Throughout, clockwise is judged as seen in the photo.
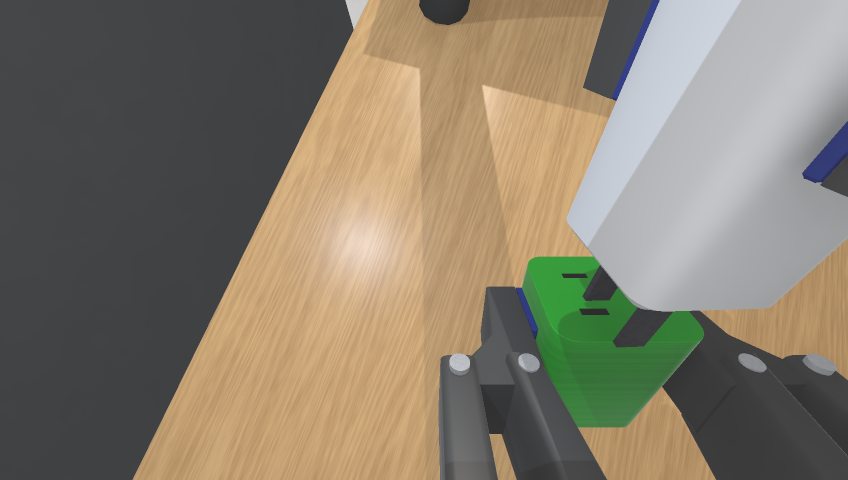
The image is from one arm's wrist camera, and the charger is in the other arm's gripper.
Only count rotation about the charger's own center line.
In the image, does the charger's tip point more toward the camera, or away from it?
away

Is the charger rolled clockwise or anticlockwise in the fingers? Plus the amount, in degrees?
clockwise, 5°

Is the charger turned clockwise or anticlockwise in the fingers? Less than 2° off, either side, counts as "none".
clockwise
